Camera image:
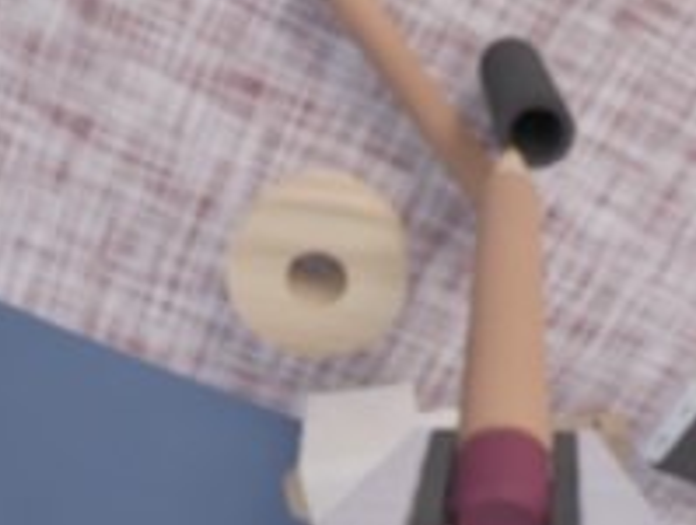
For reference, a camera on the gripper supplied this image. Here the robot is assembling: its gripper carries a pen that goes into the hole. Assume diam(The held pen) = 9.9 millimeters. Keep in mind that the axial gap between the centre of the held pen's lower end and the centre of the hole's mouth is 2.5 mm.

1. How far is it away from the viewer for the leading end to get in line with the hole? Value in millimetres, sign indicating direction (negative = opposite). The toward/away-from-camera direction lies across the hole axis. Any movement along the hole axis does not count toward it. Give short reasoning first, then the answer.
Leading end at (511, 147), hole at (536, 132)
Gap along the axis ≈ 2.5 mm
Pushed straight in, it lands at (510, 143)
Its miss has a component of 0.9 px away from the viewer
Scale that way ≈ 4.94 px/mm
Offset = 0.9 / 4.94 = 0.2 mm
=> -0.2

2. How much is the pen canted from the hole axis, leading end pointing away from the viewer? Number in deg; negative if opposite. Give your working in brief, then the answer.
Leading end at (511, 147)
50 mm back along its center line: (507, 276)
If it were straight, that would be at (551, 275)
The difference has a component of 12.0 px toward the viewer
At about 6.33 px/mm, that's 12.0 / 6.33 = 1.9 mm
Its rear end leans asin(1.9 / 50) = 2° that way, so its leading end points away from the viewer
=> +2

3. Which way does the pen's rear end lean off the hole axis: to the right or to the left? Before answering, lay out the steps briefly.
Leading end at (511, 147)
50 mm back along its center line: (507, 276)
If it were straight, that would be at (551, 275)
The difference has a component of 41.9 px to the left
At about 7.24 px/mm, that's 41.9 / 7.24 = 5.8 mm
Its rear end leans asin(5.8 / 50) = 7° that way, so its leading end points to the right
=> Left
